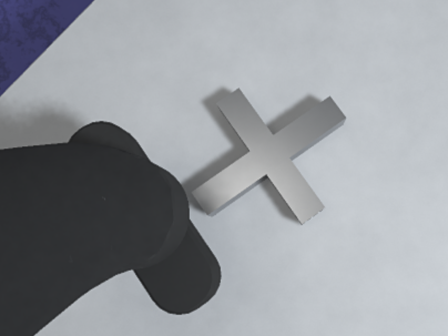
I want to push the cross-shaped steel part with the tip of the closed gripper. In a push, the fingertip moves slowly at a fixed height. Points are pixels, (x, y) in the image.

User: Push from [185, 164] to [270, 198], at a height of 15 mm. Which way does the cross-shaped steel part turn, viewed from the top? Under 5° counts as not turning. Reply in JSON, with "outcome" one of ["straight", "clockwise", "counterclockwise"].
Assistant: {"outcome": "counterclockwise"}
